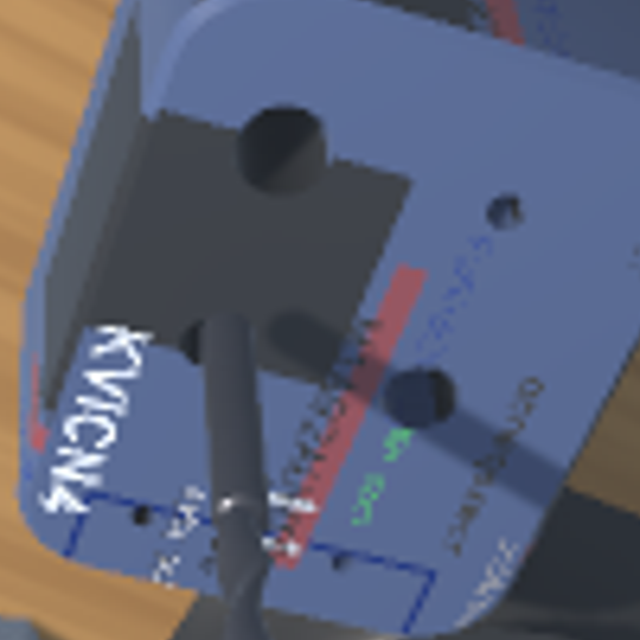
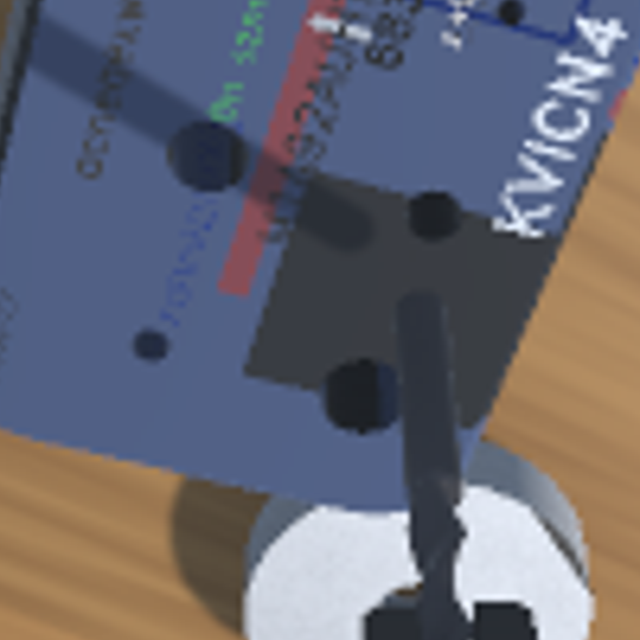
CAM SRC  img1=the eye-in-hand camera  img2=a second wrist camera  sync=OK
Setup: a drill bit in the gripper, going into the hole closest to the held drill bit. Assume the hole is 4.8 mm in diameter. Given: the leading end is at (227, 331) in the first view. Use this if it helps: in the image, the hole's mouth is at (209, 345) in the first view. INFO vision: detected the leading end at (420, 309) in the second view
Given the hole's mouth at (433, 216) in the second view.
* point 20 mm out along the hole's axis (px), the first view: (218, 490)
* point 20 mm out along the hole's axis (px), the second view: (445, 356)
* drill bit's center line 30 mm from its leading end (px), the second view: (437, 538)
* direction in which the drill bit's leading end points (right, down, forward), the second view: [-0.05, -0.71, 0.71]
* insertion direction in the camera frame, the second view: [-0.05, -0.71, 0.71]
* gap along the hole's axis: 6 mm
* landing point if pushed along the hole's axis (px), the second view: (417, 270)
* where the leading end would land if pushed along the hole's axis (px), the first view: (224, 291)
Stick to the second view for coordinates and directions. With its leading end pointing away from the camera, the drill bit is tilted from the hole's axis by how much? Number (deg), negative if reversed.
0
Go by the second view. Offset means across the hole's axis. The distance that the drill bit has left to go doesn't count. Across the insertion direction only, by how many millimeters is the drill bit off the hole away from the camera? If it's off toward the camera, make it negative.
+5 mm
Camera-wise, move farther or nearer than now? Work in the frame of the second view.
Nearer
